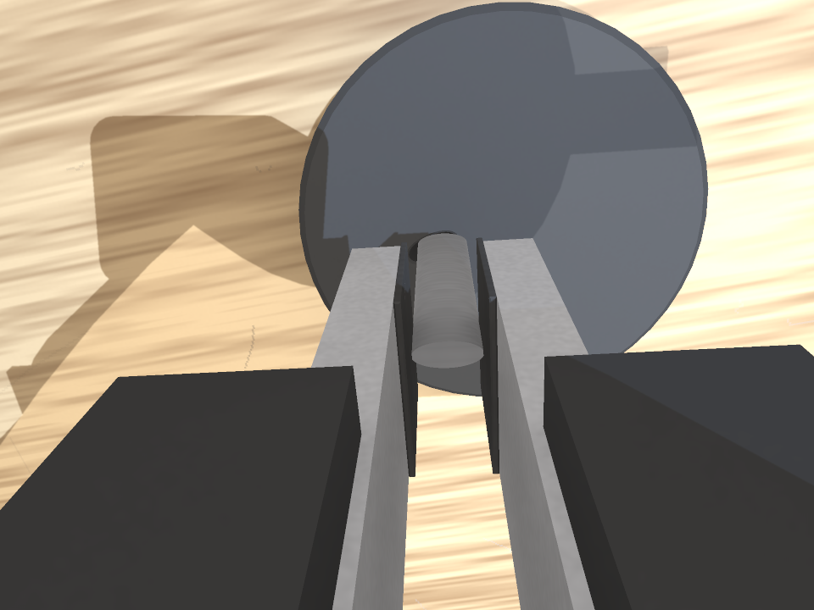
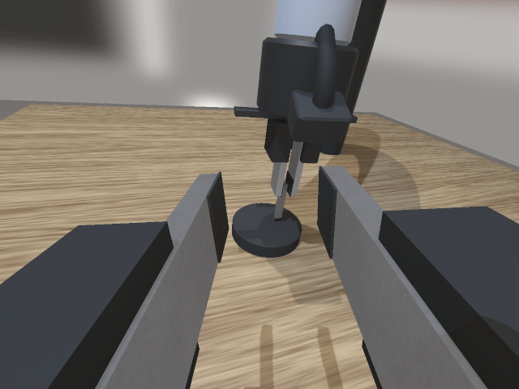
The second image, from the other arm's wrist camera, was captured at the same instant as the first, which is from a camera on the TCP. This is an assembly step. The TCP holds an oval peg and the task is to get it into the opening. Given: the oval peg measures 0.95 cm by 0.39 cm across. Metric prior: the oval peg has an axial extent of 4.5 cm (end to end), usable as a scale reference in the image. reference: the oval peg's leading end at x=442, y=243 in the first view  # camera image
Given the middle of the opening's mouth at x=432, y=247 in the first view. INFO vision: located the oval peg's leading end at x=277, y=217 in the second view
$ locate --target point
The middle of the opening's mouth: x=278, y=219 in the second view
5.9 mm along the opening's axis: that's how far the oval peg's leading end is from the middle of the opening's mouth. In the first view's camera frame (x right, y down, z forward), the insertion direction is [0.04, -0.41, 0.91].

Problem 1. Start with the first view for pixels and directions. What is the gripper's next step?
Turn the oval peg 22° counterclockwise, as seen from its back end. Move the oval peg 1.9 mm left and 2.9 mm away from the camera. Then guide it straight in.
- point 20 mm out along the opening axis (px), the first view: x=432, y=285
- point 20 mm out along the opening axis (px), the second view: x=280, y=205
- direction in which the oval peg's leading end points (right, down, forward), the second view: [-0.10, 0.85, 0.52]
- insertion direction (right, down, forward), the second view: [-0.10, 0.85, 0.52]
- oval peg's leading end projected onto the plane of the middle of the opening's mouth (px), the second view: x=276, y=221
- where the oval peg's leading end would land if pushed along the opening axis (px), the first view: x=441, y=233
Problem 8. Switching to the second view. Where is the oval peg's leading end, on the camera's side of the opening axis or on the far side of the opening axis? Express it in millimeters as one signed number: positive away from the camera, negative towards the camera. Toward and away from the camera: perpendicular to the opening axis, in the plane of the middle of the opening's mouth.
-3.4
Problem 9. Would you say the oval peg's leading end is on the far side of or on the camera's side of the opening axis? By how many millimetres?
3.4 mm to the camera's side
